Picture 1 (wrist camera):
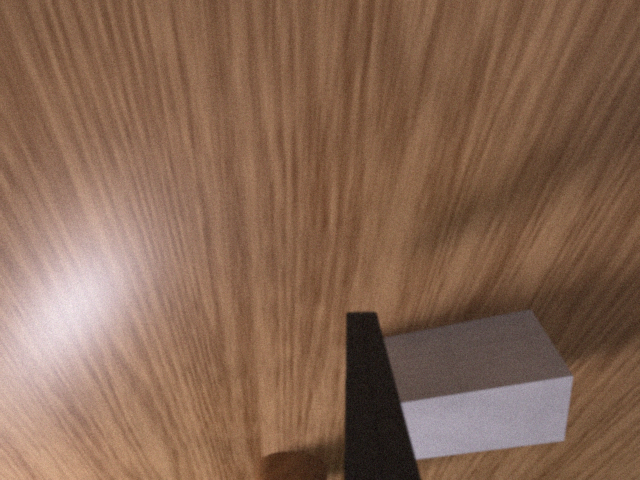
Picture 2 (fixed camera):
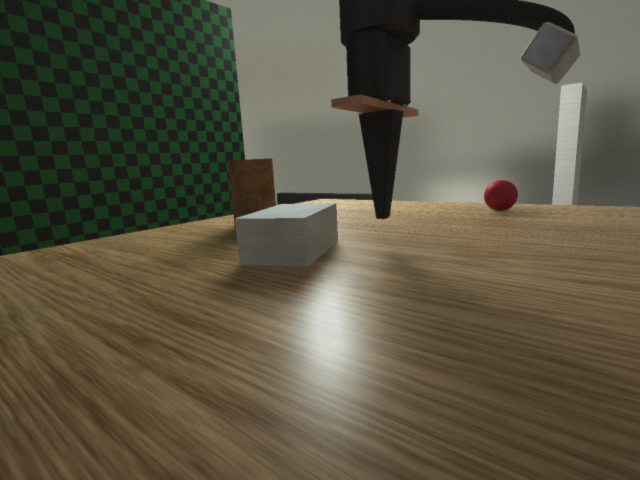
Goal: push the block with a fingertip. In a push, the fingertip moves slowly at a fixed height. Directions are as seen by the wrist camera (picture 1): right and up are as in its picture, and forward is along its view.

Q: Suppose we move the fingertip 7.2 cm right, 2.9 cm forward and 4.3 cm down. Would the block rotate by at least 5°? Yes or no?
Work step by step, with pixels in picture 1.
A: The push goes from (360, 316) to (500, 391).
In picture 1, it goes mostly right.
The center of mass is at (455, 389). Projected to the push's height, it's at (458, 400).
The push's line passes above the center of mass.
Pushing right, above the center of mass, turns it clockwise.
Answer: Yes
